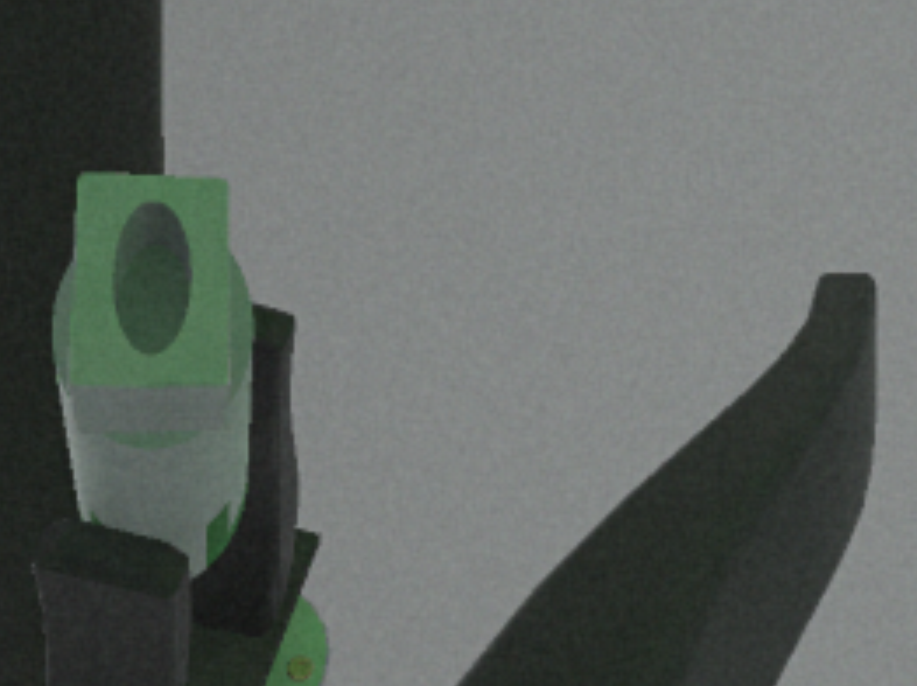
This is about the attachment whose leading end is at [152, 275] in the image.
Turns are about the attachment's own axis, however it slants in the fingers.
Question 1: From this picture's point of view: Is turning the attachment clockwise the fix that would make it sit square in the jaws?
Yes
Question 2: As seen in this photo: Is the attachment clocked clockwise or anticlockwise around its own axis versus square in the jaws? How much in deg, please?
Anticlockwise, 20°
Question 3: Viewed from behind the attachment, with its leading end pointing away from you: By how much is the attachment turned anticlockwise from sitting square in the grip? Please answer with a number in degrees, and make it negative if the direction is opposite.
-20
